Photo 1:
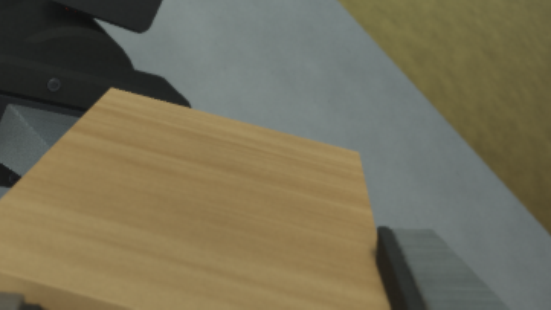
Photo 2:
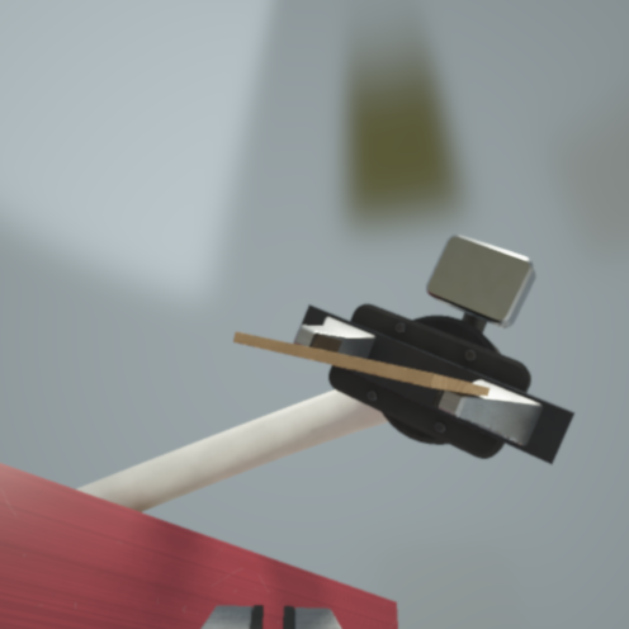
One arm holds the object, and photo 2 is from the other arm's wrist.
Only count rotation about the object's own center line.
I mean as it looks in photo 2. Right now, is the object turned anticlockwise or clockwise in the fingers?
anticlockwise
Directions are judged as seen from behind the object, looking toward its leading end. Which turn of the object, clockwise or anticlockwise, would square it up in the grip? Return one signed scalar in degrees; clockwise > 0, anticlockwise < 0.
-11
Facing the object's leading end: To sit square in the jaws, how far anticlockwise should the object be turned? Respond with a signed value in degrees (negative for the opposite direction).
-11
